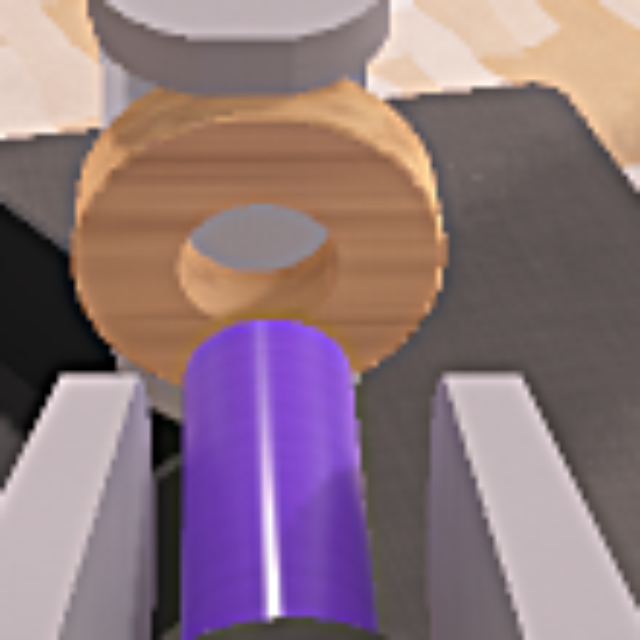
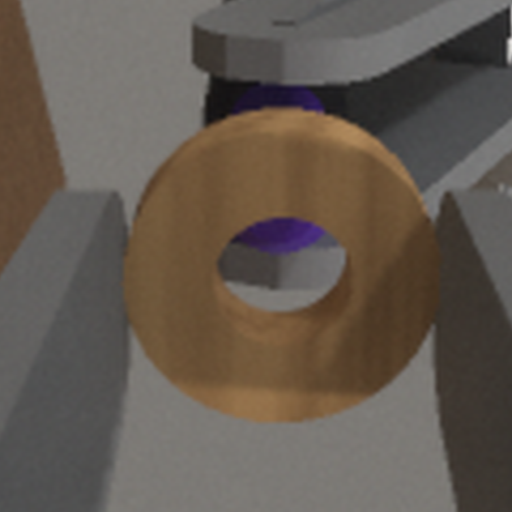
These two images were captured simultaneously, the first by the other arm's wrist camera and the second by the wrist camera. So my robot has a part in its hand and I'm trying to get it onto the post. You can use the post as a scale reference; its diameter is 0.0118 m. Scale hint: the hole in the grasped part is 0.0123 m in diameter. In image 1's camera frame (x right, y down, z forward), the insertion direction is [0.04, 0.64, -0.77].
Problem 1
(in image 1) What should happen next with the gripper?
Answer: It's lined up and straight, so push it straight on.
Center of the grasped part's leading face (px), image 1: (259, 268)
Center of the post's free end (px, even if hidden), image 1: (266, 363)
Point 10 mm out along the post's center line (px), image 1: (262, 273)
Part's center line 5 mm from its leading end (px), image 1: (257, 226)
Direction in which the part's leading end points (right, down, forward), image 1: [0.04, 0.66, -0.75]
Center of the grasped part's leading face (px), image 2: (280, 251)
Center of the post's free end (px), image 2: (279, 208)
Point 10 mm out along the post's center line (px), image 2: (280, 247)
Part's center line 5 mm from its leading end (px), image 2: (282, 274)
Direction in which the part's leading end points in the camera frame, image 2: [-0.04, -0.30, 0.95]
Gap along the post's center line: 11 mm
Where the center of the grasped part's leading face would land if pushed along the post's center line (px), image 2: (280, 209)
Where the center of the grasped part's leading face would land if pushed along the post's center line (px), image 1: (264, 363)
